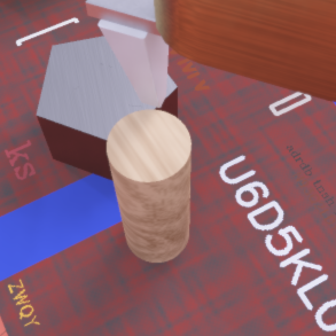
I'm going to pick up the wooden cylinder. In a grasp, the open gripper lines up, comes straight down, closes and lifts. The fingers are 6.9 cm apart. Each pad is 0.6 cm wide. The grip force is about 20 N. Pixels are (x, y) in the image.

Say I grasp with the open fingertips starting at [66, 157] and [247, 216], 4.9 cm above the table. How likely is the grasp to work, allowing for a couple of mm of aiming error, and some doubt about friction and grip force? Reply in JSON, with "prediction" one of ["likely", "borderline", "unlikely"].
{"prediction": "likely"}
